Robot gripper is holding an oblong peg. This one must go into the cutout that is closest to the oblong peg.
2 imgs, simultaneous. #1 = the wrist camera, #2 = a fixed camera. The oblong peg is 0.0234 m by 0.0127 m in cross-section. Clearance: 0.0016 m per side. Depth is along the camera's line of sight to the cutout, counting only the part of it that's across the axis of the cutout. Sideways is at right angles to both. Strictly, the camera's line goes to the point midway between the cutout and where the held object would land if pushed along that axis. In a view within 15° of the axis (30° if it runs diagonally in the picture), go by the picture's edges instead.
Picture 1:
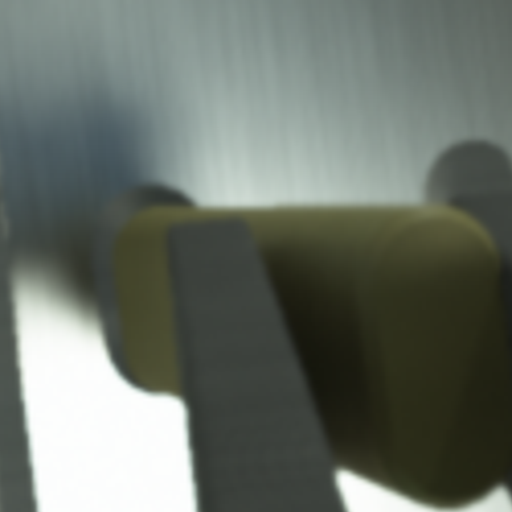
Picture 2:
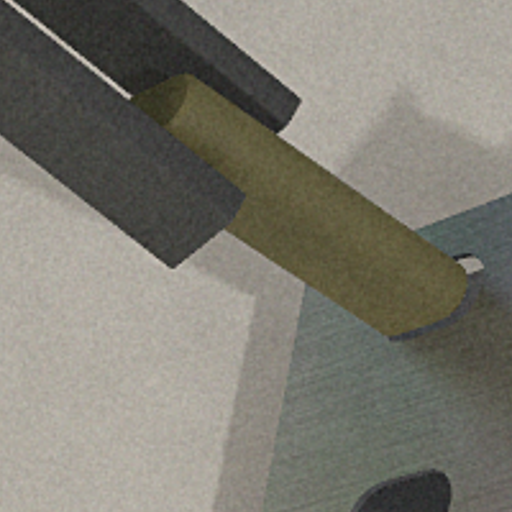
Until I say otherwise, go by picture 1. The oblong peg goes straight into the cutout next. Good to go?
Yes. It's lined up and straight, so slide it straight in.

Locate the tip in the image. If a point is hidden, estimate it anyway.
[164, 300]

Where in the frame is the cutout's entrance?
[158, 290]

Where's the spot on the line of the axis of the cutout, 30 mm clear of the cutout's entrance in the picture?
[241, 306]

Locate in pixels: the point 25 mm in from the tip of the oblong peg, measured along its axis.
[233, 314]

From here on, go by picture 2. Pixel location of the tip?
[425, 302]

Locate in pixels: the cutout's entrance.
[431, 297]

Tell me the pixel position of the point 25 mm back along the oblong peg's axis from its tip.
[335, 240]

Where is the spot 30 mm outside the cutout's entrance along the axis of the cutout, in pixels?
[322, 223]

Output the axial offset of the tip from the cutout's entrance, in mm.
0

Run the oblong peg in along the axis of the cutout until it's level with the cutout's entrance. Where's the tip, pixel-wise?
[425, 302]

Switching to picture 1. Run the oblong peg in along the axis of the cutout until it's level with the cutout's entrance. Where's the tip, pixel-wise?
[164, 299]
